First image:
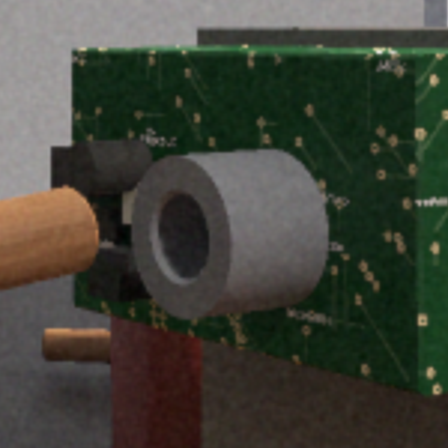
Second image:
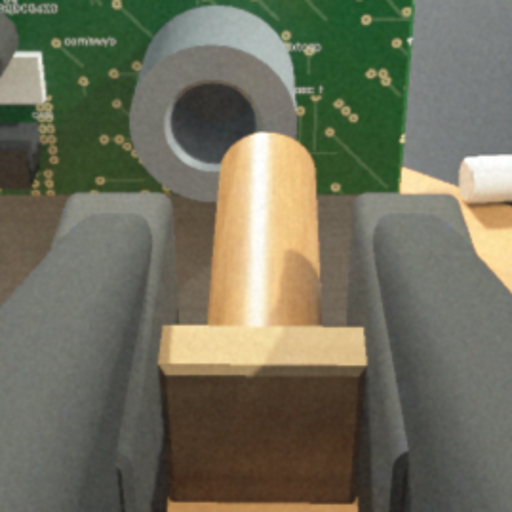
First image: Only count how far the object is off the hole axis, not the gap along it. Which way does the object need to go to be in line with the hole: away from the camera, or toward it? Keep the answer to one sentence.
It needs to go away from the camera.
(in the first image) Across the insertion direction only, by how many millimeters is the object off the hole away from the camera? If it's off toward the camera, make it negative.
-6.1 mm
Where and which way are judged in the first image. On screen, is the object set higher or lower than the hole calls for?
higher
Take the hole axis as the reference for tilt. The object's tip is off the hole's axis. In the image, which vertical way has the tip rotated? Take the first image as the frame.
Up
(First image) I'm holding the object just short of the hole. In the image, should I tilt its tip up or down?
Down
